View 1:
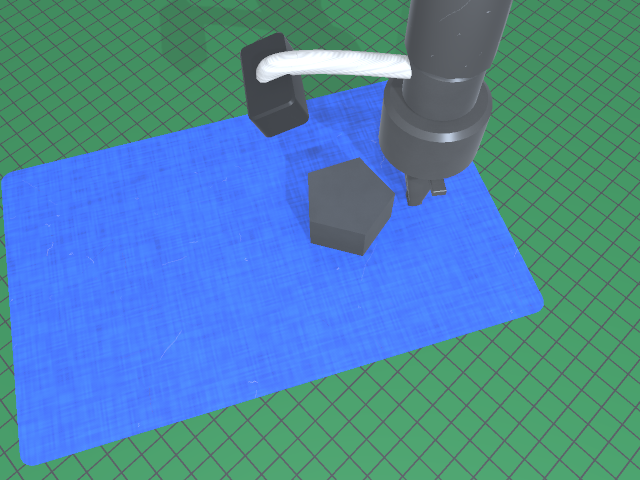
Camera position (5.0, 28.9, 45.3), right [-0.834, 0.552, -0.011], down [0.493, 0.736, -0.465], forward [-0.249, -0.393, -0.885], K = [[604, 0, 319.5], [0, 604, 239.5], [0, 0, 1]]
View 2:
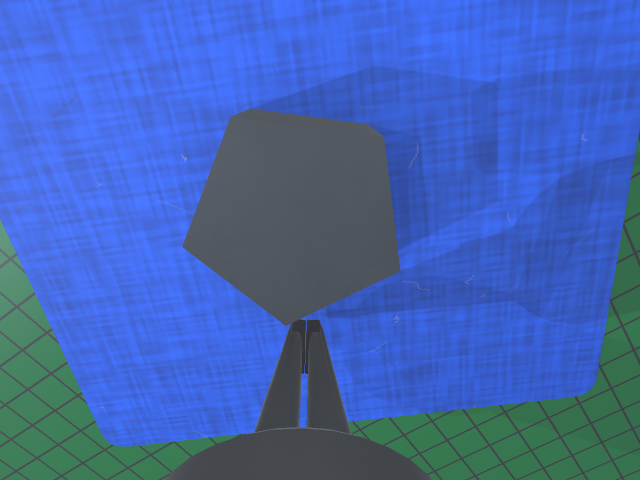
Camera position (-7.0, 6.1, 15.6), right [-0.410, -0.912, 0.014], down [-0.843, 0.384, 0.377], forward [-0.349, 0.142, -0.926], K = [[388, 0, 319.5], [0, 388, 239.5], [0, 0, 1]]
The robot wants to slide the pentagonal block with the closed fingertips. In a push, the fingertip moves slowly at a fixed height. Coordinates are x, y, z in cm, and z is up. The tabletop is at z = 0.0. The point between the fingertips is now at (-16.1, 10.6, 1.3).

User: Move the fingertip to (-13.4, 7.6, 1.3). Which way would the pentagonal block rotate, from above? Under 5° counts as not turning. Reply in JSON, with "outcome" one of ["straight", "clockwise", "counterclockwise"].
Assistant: {"outcome": "counterclockwise"}
